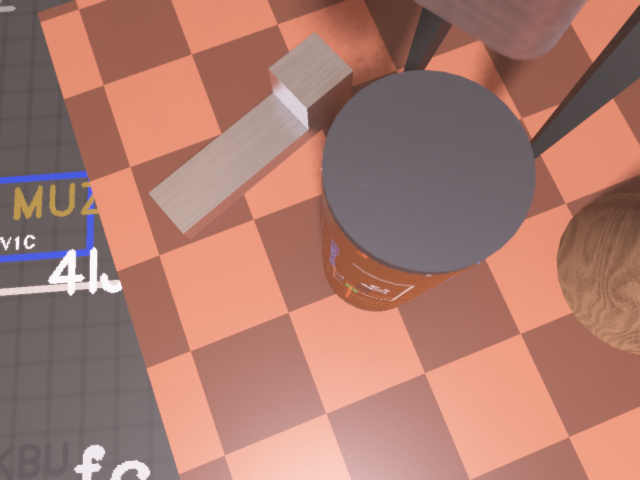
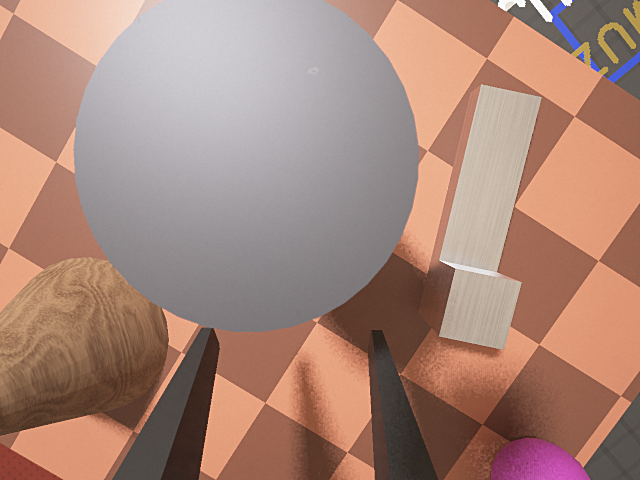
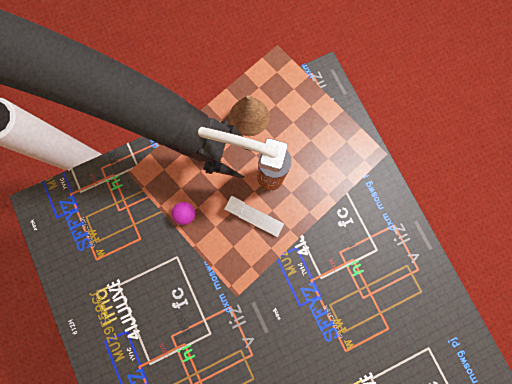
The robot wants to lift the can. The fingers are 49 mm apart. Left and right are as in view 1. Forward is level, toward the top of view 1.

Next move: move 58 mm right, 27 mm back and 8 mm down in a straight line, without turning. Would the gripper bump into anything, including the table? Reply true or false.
false
